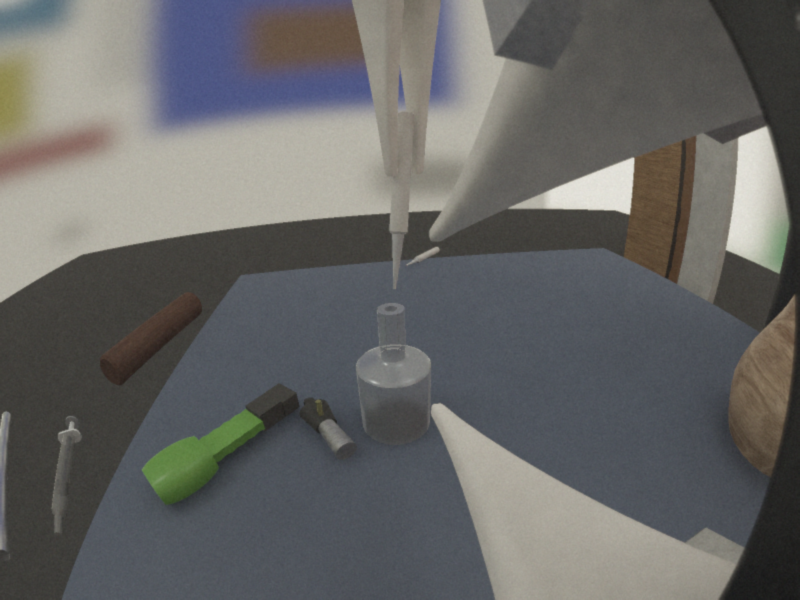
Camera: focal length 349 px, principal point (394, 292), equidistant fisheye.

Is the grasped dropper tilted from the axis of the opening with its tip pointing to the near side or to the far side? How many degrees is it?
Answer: 14° to the near side
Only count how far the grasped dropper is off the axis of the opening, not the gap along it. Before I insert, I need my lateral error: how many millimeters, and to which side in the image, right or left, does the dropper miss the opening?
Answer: 2 mm, right
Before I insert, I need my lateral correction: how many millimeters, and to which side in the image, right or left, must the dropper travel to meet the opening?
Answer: 2 mm, left
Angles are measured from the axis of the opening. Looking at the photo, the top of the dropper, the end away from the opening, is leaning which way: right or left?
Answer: right
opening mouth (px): (390, 308)
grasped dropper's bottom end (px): (394, 288)
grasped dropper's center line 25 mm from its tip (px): (398, 230)
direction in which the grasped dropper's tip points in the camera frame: [-0.06, 0.99, 0.15]
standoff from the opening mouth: 10 mm
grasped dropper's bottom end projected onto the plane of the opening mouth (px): (395, 308)
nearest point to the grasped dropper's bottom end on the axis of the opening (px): (389, 288)
